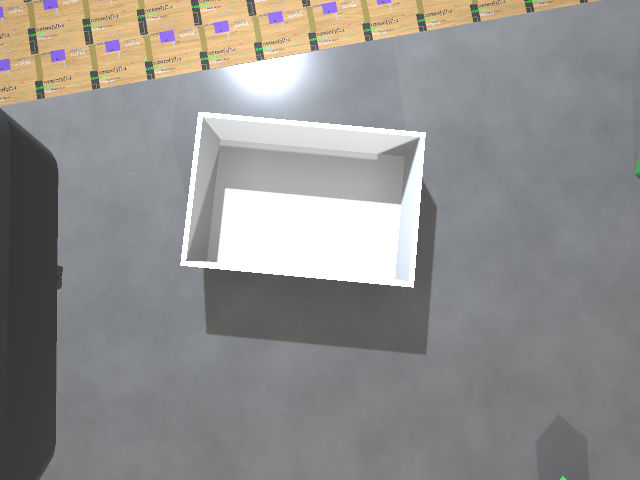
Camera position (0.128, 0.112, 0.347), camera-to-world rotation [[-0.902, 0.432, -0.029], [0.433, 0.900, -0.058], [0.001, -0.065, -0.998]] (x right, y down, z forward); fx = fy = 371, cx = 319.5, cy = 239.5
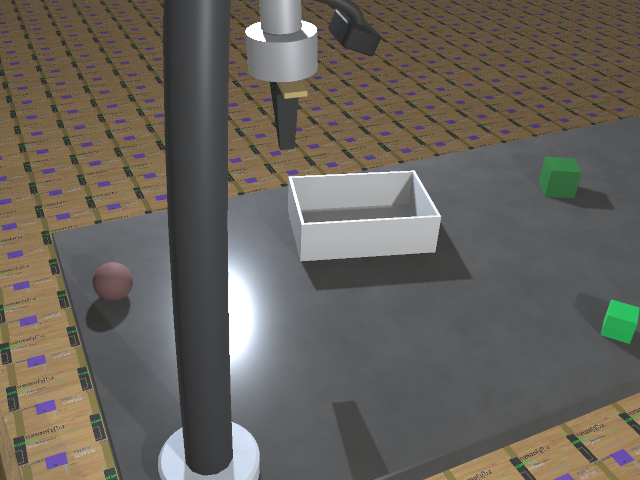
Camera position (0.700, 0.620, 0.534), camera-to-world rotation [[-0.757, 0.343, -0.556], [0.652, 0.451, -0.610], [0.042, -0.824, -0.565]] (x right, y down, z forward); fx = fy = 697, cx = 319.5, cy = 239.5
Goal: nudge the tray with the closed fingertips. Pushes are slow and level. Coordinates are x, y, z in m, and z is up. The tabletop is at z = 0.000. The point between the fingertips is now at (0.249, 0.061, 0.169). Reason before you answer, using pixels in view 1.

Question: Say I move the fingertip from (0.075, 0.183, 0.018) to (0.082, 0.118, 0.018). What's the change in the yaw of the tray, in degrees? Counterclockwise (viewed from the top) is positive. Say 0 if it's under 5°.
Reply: Center of mass: (306, 205)
Path: (409, 311) to (370, 248)
Looking along the push, its line passes 0.029 m right of the center of mass.
Pushing on the right turns it counterclockwise.
Answer: 17
